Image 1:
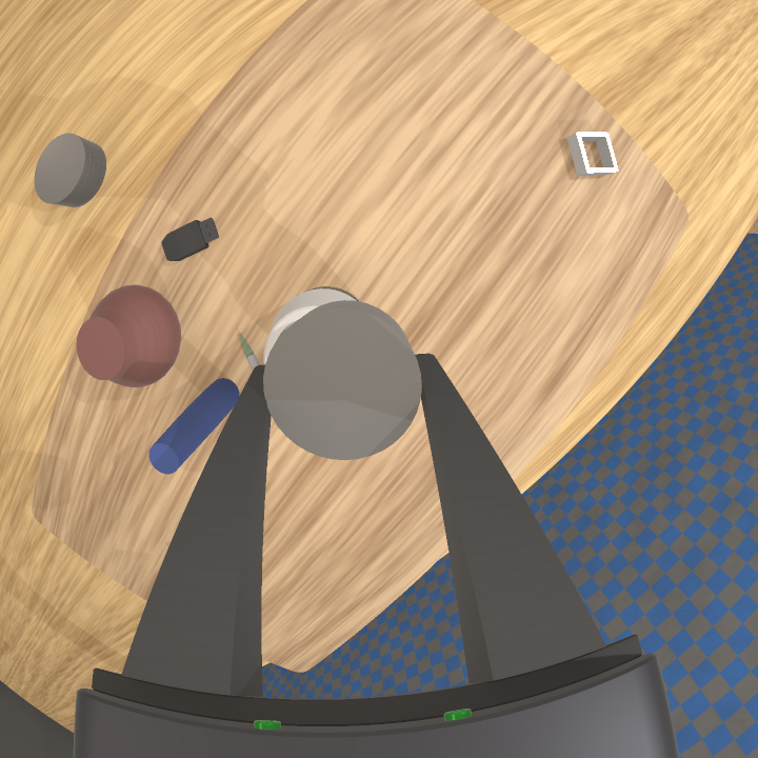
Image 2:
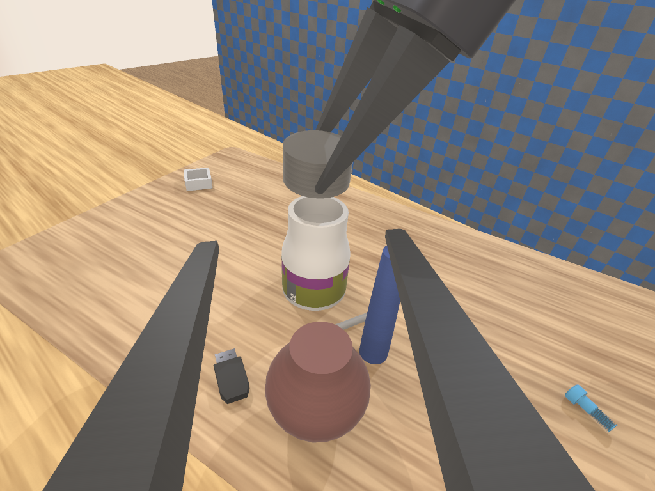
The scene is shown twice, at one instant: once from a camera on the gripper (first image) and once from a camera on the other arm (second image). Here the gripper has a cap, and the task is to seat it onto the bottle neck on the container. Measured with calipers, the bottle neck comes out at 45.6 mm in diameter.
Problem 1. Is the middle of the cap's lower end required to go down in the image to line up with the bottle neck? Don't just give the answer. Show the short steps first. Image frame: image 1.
Leading end at (347, 366), bottle neck at (315, 360)
Gap along the axis ≈ 17.4 mm
Pushed straight on, it lands at (347, 356)
Its miss has a component of 2.9 px up in the image
Scale that way ≈ 2.32 px/mm
Offset = 2.9 / 2.32 = 1.2 mm
So: Yes

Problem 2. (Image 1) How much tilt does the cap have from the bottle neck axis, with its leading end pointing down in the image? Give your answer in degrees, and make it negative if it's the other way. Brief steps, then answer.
Leading end at (347, 366)
20 mm back along its center line: (343, 382)
If it were straight, that would be at (346, 381)
The difference has a component of 1.0 px down in the image
At about 2.93 px/mm, that's 1.0 / 2.93 = 0.3 mm
Its rear end leans asin(0.3 / 20) = 1° that way, so its leading end points up in the image
So: -1

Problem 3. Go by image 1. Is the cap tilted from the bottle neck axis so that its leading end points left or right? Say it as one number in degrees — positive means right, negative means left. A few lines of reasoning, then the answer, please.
Leading end at (347, 366)
20 mm back along its center line: (343, 382)
If it were straight, that would be at (346, 381)
The difference has a component of 3.8 px left
At about 3.05 px/mm, that's 3.8 / 3.05 = 1.2 mm
Its rear end leans asin(1.2 / 20) = 3° that way, so its leading end points right
So: 3
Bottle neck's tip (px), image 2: (318, 208)
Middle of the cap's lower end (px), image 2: (316, 179)
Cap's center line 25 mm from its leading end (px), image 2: (318, 148)
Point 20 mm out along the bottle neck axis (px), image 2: (319, 185)
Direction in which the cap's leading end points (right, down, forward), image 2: [-0.09, 0.74, 0.67]
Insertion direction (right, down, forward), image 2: [-0.07, 0.78, 0.62]
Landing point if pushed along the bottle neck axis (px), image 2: (315, 199)

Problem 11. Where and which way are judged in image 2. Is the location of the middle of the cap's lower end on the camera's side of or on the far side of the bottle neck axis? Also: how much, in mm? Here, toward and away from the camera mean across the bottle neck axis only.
Far side, 13.1 mm

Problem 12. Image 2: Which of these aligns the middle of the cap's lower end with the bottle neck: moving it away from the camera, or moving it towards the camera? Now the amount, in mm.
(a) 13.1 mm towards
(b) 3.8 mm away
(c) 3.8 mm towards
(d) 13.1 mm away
a
